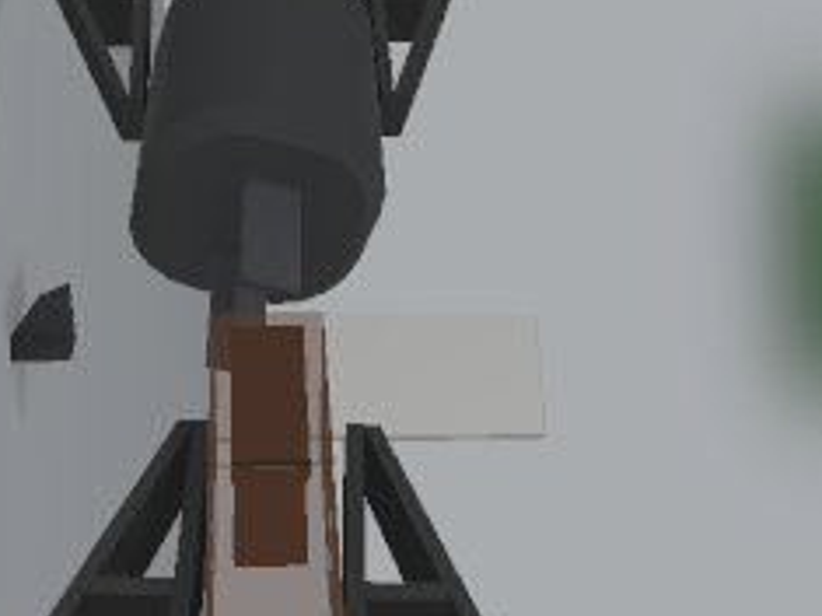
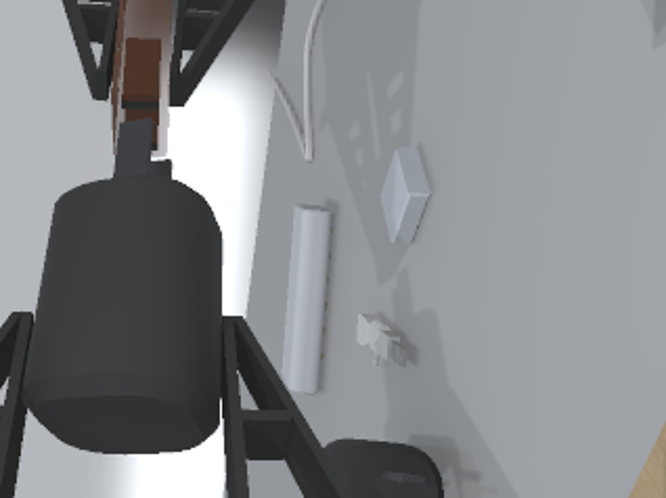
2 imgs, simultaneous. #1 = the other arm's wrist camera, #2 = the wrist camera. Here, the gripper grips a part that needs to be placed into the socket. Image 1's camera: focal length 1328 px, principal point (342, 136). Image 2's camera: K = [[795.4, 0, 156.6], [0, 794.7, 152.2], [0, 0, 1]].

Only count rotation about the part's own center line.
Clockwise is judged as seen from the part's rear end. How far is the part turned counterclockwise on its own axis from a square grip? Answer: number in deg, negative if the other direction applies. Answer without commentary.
+18
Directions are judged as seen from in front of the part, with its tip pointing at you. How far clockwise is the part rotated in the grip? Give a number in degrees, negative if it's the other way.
+18
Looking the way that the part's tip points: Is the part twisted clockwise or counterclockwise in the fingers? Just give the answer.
counterclockwise
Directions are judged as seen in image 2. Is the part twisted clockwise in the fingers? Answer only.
no
